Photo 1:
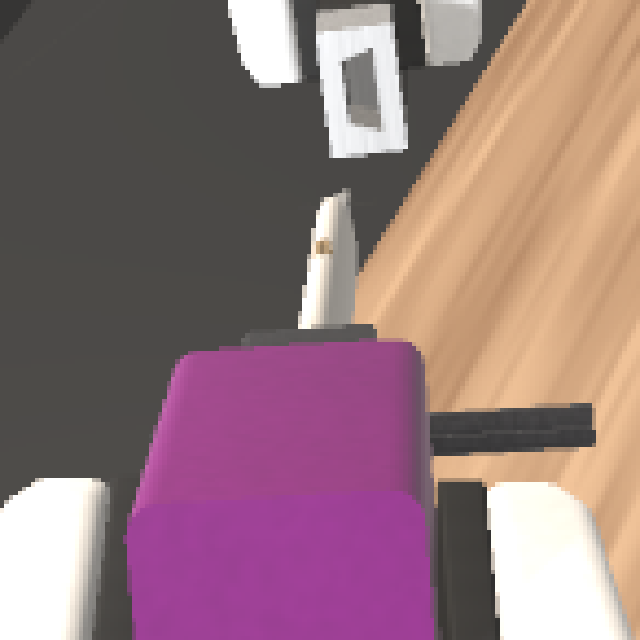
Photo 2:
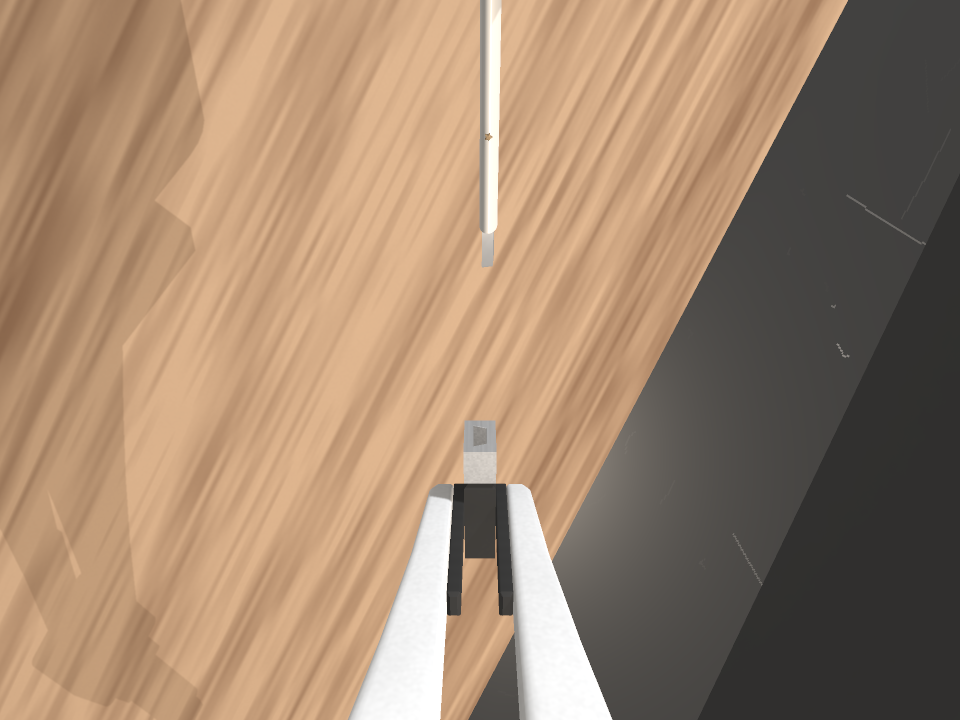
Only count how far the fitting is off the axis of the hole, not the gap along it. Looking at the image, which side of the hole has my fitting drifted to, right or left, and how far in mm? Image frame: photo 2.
Right, 1.1 mm
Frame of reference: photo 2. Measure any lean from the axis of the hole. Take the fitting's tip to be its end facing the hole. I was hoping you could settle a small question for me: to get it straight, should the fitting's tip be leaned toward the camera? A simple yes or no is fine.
Yes
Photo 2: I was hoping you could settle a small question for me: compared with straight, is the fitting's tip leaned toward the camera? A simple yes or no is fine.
No
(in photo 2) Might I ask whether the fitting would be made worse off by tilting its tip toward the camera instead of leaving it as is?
No
